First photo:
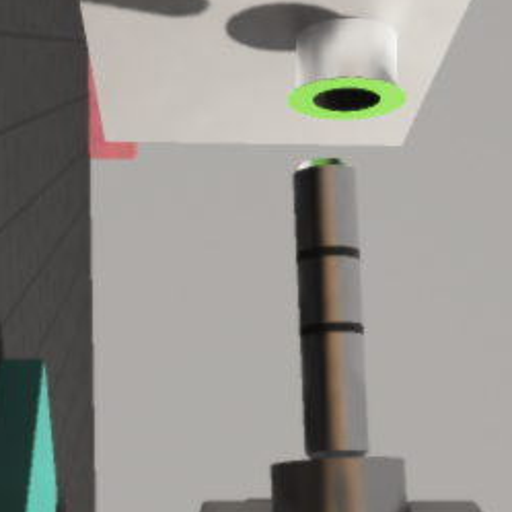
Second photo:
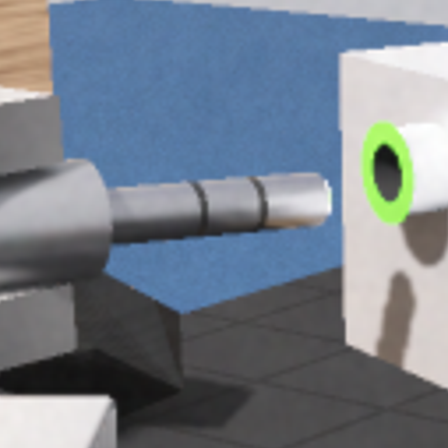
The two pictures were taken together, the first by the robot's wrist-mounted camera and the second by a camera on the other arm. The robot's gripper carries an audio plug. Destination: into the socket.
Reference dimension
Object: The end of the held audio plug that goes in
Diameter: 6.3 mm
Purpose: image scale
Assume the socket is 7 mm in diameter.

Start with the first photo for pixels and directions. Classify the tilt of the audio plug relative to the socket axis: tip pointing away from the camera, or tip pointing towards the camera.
towards

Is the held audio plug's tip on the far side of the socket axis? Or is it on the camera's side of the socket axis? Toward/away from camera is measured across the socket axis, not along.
camera's side

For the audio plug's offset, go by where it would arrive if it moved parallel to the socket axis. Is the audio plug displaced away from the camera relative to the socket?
No
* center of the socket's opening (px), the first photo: (346, 99)
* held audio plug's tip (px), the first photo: (324, 164)
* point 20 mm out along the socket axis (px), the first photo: (347, 291)
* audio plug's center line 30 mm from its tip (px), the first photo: (337, 462)
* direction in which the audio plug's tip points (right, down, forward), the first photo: [-0.04, -1.00, 0.06]
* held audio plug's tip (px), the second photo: (322, 198)
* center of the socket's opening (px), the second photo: (387, 172)
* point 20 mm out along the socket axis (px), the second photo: (234, 192)
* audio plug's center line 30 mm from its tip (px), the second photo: (86, 219)
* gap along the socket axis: 7.5 mm
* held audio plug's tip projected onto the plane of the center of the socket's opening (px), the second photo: (378, 191)
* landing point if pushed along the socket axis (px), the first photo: (323, 91)

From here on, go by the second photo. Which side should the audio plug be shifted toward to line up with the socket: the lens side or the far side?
the lens side

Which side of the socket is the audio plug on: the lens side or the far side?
the far side

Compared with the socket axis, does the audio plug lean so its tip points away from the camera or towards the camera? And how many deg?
away, 2°

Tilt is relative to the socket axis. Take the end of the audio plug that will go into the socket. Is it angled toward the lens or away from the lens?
Away from the lens
